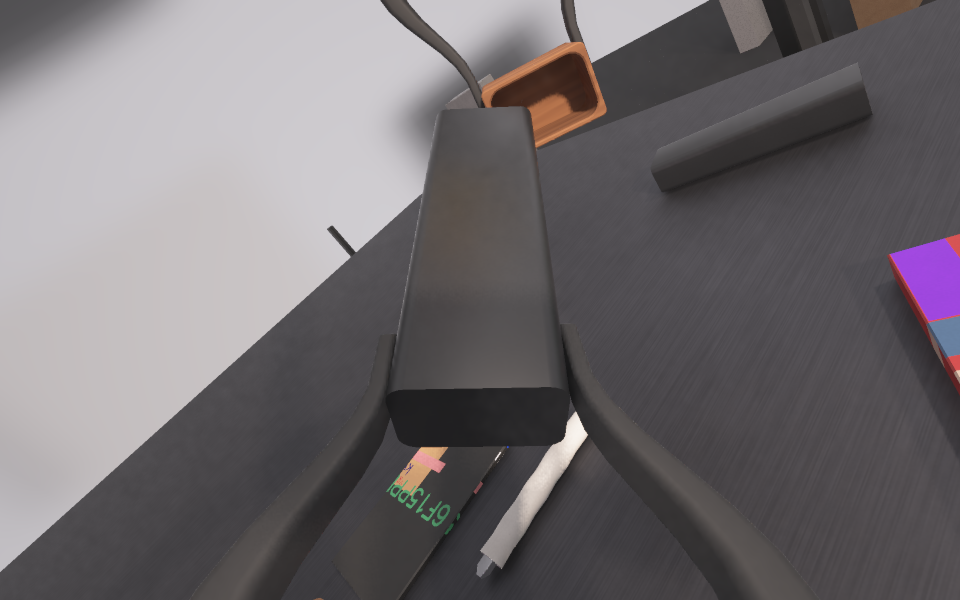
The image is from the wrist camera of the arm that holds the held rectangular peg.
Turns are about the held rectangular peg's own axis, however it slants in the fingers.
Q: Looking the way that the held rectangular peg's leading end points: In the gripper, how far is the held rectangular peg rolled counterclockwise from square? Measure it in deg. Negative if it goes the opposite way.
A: 0.8
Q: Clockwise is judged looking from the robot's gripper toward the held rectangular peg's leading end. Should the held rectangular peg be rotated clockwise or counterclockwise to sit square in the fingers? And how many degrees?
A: 0.8° clockwise
